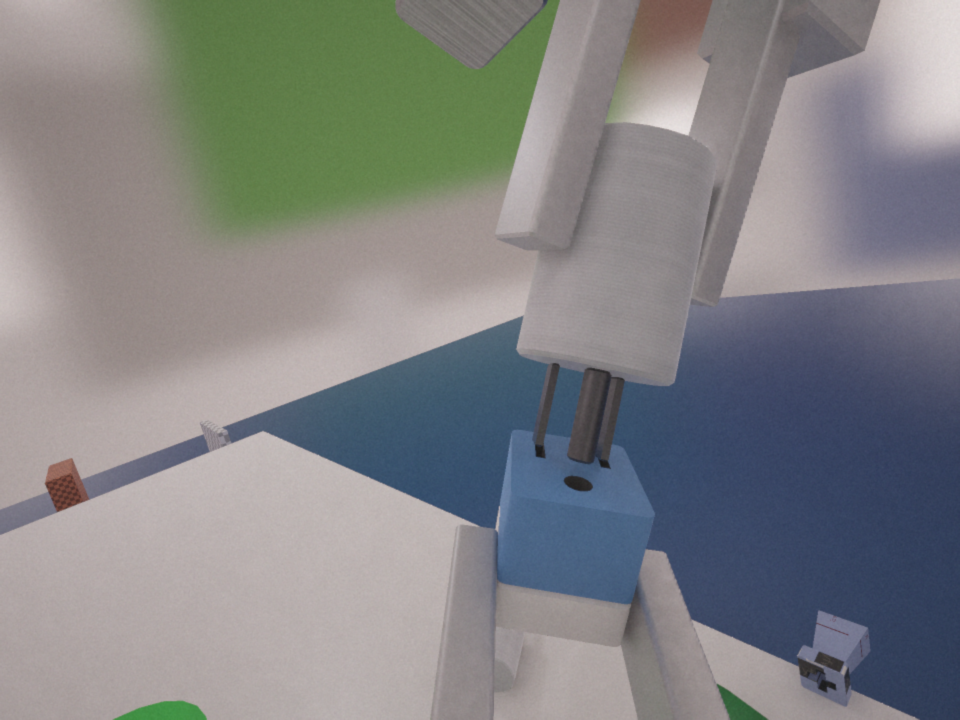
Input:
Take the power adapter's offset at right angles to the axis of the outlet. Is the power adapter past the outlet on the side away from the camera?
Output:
No
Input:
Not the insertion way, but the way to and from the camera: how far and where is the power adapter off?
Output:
1.7 mm too close to the camera
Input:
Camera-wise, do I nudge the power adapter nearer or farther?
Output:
farther
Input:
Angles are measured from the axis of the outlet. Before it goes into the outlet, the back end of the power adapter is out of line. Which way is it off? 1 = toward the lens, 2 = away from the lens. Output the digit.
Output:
2
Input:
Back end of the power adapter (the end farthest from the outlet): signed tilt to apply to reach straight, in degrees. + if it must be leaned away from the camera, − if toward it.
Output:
-18.9°
